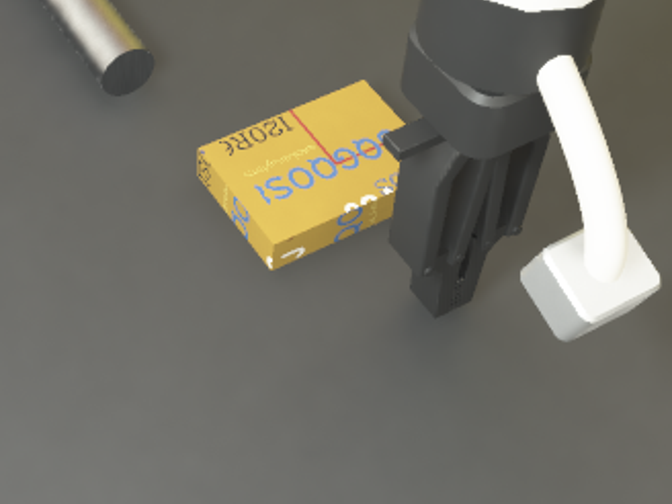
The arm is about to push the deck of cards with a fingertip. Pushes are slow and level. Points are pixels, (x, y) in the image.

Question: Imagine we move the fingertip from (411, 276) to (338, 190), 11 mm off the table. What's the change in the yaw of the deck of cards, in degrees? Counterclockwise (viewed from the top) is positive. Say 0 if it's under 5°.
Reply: 0
